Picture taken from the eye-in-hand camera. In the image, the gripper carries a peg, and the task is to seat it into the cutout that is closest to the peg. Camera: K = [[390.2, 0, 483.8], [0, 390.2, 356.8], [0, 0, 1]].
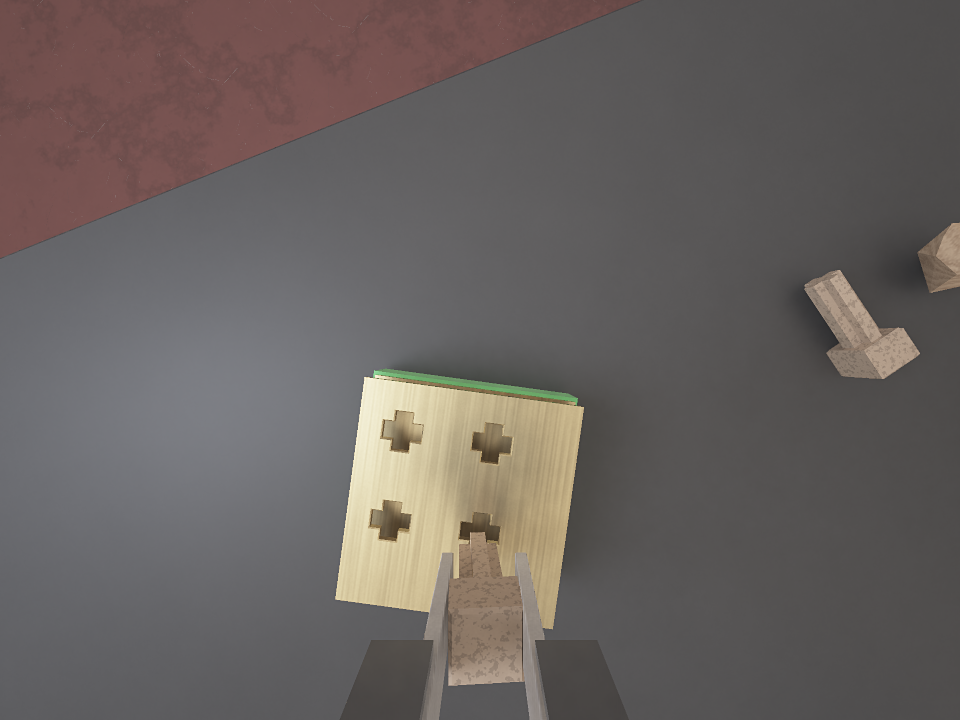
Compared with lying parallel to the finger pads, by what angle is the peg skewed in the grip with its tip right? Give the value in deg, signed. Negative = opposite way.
-4
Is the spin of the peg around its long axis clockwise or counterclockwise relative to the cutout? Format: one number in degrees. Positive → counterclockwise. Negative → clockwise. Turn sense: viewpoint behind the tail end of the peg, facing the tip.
8
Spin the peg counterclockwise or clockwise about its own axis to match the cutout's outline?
clockwise
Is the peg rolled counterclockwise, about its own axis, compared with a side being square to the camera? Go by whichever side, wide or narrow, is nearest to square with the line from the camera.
no
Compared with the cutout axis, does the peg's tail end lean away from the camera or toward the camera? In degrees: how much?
0°
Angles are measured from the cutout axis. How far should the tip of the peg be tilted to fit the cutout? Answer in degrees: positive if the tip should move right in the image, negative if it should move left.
+4°
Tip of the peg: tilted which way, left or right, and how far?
4° to the left
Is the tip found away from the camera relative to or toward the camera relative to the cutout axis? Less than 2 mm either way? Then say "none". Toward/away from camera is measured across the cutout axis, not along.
away
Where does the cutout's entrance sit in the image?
(479, 533)
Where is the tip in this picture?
(477, 550)
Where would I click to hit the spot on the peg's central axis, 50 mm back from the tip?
(486, 645)
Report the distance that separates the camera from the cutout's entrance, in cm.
17.6 cm
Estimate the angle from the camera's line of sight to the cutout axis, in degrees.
25°
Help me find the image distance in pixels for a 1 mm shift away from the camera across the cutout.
2.4
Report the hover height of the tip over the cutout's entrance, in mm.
6.5 mm
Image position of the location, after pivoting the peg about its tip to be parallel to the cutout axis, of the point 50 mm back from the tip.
(473, 645)
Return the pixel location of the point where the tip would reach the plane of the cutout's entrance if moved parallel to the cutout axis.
(477, 542)
